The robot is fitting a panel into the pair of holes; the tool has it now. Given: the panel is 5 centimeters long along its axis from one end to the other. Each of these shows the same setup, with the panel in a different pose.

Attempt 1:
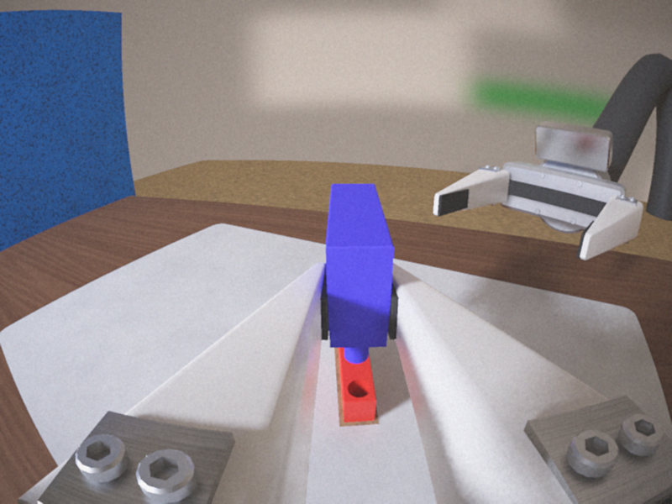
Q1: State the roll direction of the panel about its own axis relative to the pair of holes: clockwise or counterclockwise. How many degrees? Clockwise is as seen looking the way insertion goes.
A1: Clockwise, 3 degrees

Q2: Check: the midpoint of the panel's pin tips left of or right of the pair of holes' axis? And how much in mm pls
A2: Left, 0.5 mm
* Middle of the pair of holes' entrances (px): (355, 357)
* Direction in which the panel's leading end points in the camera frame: [0.01, 0.89, 0.46]

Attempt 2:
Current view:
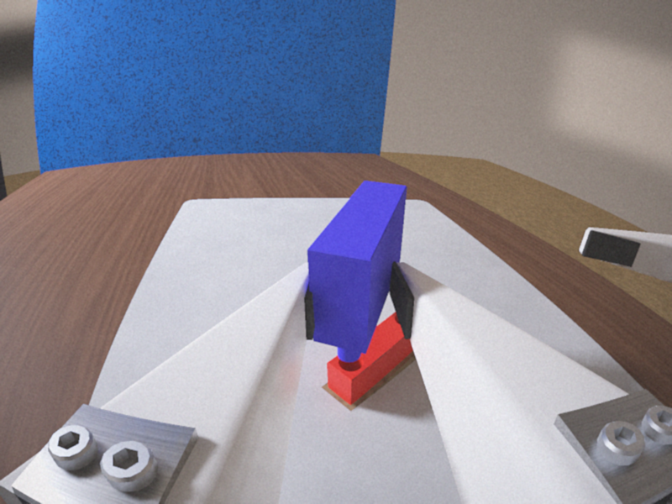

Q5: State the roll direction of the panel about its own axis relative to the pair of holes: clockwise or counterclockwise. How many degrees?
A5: Counterclockwise, 26 degrees

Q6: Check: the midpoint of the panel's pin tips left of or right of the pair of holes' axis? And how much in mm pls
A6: Left, 7.7 mm
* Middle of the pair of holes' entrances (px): (380, 339)
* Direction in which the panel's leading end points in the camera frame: [0.00, 0.86, 0.51]

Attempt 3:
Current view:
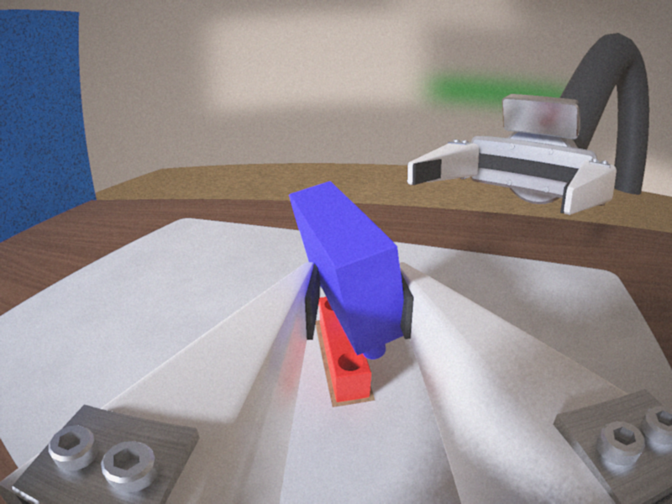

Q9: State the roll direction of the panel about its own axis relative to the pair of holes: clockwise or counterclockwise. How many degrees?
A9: Counterclockwise, 9 degrees

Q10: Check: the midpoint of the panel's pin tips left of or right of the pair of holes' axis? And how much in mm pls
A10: Right, 6.2 mm
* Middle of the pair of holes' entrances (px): (341, 330)
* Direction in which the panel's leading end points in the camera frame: [0.19, 0.82, 0.54]

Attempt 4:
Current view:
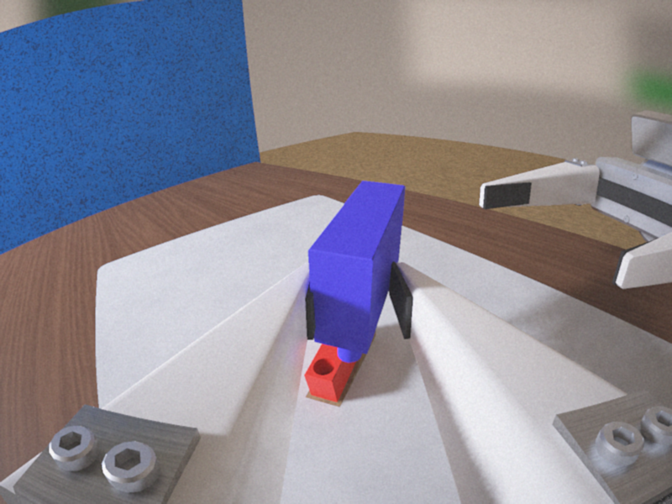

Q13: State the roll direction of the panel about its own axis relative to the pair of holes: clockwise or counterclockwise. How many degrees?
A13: Counterclockwise, 4 degrees

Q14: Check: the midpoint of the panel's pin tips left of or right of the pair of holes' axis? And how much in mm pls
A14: Right, 11.0 mm
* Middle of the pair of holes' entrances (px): (338, 338)
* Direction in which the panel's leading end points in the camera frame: [0.00, 0.86, 0.51]

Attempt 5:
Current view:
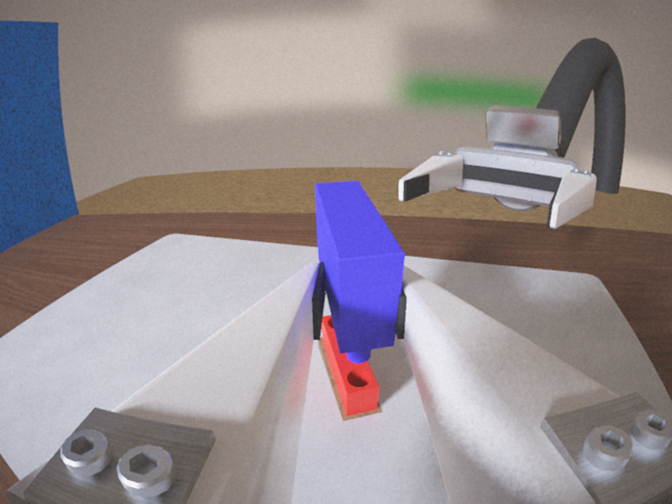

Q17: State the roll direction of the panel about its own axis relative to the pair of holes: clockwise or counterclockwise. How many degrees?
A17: Clockwise, 5 degrees

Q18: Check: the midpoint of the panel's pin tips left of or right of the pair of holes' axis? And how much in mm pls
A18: Right, 0.8 mm
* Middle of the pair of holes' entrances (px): (347, 348)
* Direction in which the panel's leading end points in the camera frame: [0.00, 0.86, 0.51]

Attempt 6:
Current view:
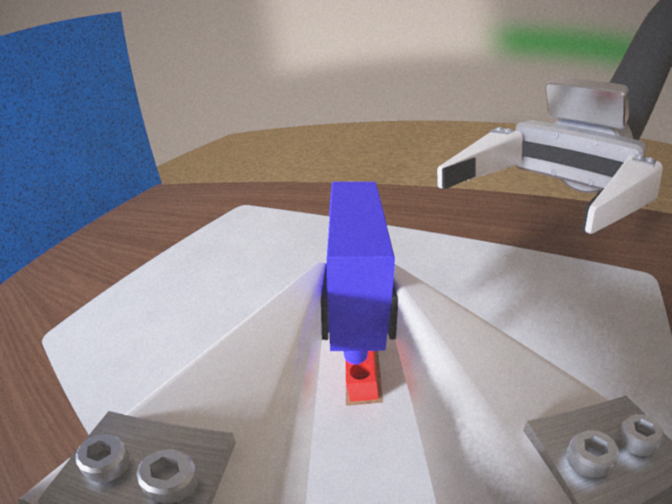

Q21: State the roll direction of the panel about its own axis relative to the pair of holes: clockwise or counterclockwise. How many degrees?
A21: 0 degrees
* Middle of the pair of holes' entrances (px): (358, 340)
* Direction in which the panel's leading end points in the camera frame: [0.00, 0.86, 0.51]

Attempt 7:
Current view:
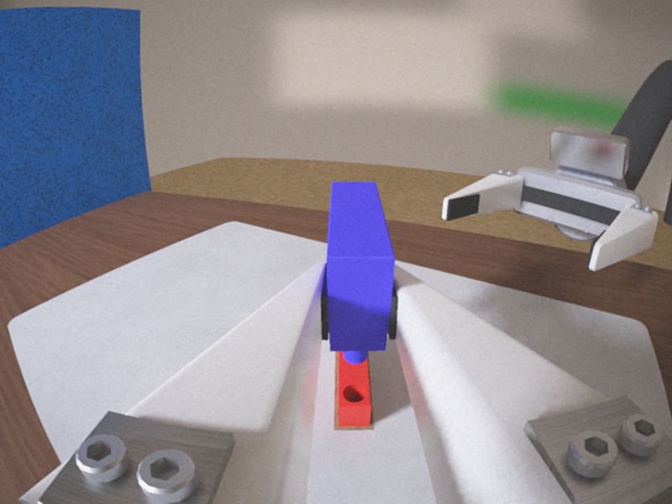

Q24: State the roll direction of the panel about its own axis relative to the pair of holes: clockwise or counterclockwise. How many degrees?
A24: 0 degrees

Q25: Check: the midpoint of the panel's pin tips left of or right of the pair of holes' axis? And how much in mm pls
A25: 0.0 mm
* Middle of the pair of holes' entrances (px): (353, 361)
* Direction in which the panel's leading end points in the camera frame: [0.00, 0.86, 0.51]

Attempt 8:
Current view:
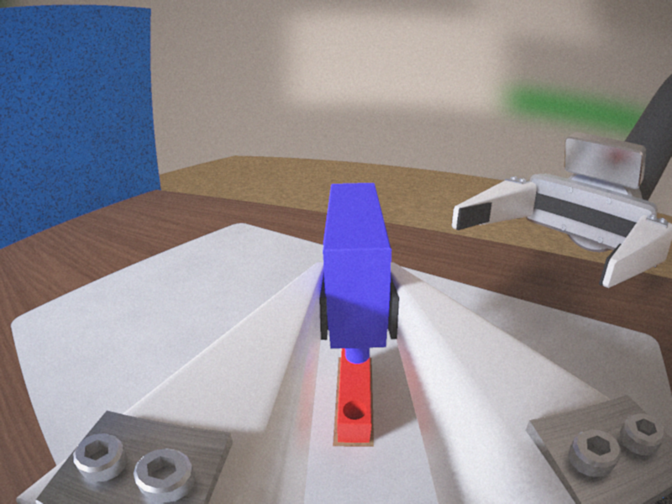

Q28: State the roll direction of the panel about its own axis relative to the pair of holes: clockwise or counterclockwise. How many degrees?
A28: Counterclockwise, 2 degrees
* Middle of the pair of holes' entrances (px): (355, 376)
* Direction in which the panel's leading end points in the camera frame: [0.04, 0.88, 0.47]
